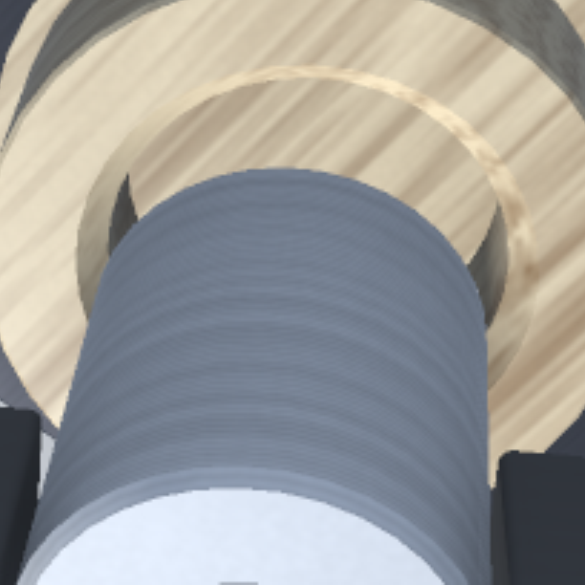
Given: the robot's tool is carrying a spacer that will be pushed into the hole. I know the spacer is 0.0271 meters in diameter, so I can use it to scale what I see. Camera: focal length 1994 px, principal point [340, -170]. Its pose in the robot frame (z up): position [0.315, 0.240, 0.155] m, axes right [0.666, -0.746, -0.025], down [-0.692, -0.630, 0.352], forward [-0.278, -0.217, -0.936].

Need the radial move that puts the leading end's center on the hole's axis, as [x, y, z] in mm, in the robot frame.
[2.5, 0.8, 0.0]
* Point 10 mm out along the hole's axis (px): [300, 357]
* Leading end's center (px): [289, 335]
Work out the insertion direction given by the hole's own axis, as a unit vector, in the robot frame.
[0.00, 0.00, -1.00]
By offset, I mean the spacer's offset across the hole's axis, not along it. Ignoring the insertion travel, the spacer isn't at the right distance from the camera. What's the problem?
It's too far from the camera.
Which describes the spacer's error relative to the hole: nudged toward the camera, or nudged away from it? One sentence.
It's nudged away from the camera.
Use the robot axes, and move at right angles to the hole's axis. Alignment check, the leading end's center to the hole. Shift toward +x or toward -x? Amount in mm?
+x, 3 mm
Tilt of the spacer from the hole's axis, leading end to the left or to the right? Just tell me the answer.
Right
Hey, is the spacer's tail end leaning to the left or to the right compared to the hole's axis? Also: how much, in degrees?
Left, 1.5 degrees
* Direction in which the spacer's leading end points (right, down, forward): [0.06, -0.39, 0.92]
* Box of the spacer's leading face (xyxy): [93, 168, 485, 490]
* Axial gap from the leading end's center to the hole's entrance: 4 mm
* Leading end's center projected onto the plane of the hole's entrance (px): [292, 301]
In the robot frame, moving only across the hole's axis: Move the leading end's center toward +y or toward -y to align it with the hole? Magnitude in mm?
+y, 1 mm
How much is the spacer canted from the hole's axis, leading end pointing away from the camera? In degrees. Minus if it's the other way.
-2.6
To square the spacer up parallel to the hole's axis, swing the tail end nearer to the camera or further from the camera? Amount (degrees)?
Nearer, 2.6 degrees
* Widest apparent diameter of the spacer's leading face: 393 px
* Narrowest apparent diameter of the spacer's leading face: 320 px
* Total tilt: 3.0 degrees
